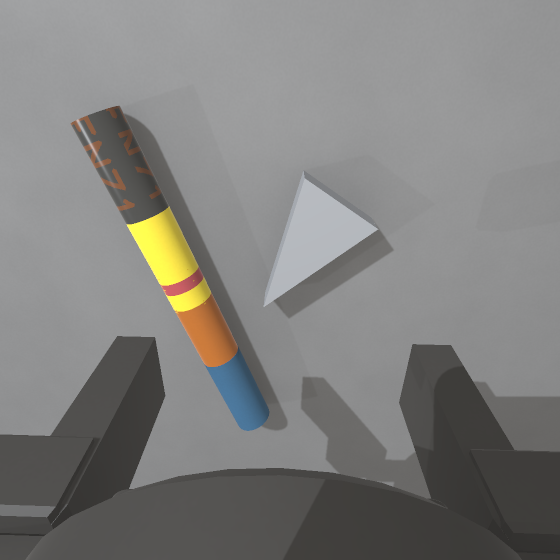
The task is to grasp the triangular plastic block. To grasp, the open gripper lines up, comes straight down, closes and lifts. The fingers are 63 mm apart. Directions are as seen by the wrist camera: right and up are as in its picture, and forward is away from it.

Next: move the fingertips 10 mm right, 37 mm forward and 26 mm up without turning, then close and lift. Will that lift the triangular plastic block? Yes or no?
No
